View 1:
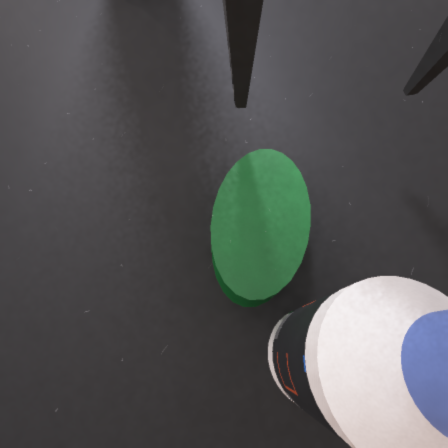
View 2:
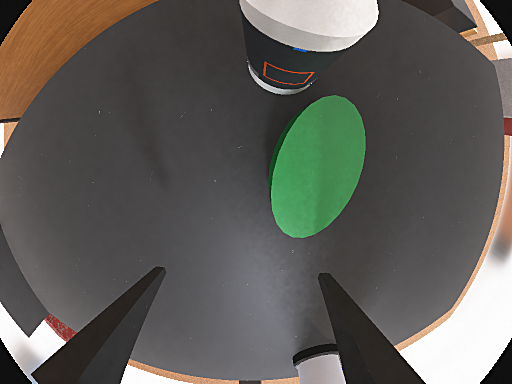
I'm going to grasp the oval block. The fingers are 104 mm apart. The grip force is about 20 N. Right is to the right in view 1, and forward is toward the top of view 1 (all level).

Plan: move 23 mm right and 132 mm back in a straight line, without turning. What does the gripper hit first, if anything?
The bottle
